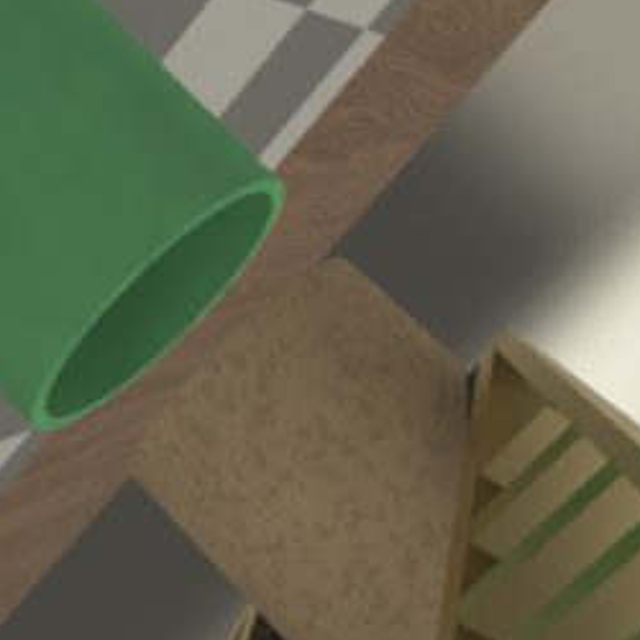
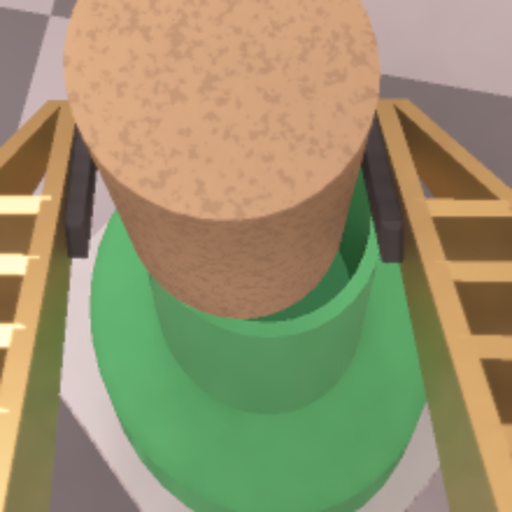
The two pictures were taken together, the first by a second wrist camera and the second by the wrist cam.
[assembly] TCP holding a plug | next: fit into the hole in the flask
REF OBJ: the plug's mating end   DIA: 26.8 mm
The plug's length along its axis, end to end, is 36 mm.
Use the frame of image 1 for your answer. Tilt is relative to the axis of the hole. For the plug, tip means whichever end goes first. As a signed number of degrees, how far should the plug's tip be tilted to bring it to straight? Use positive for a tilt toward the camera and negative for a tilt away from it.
+1.6°
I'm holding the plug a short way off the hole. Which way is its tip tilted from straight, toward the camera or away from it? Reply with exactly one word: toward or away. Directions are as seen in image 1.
away
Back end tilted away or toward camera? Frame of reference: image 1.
toward
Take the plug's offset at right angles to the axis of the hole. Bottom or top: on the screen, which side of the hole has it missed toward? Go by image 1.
top
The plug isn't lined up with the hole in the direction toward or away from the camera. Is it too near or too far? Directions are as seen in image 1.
Too near
